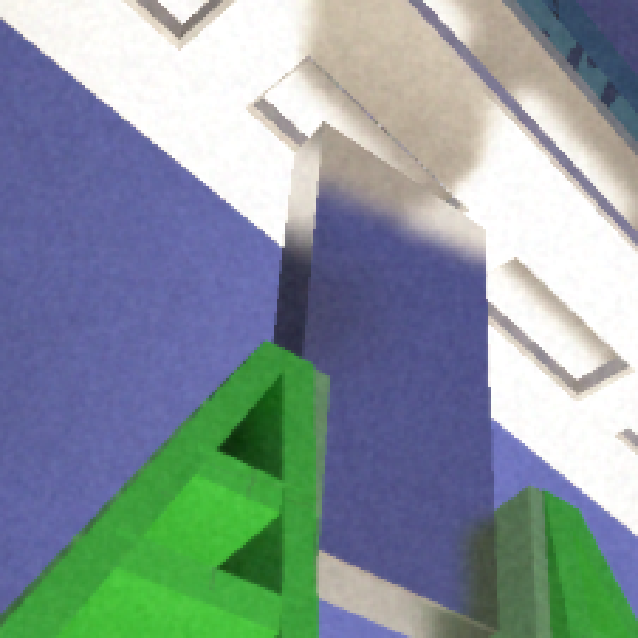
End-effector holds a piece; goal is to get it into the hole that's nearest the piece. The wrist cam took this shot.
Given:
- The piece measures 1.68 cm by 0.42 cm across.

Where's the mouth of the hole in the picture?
[361, 161]
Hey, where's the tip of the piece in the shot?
[392, 191]
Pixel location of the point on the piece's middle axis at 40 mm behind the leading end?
[378, 592]
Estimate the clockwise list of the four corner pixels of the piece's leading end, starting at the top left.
[323, 119], [485, 227], [453, 256], [293, 153]
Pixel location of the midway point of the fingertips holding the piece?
[385, 471]
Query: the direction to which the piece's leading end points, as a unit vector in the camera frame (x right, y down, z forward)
[-0.02, -0.80, 0.60]
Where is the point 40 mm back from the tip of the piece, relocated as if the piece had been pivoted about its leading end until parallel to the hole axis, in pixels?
[378, 592]
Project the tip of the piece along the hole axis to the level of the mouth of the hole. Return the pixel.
[393, 154]
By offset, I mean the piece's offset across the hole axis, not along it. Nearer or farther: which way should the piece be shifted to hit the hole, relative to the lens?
Farther
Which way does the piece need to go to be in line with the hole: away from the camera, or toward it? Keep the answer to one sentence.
It needs to go away from the camera.
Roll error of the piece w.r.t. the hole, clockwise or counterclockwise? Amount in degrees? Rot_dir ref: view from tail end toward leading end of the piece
counterclockwise, 10°
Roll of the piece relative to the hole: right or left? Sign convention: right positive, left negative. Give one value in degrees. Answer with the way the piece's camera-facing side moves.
-10
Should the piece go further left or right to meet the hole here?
left
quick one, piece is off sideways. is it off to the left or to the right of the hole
to the right
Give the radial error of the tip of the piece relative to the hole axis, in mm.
2.8 mm
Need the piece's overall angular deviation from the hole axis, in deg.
0°
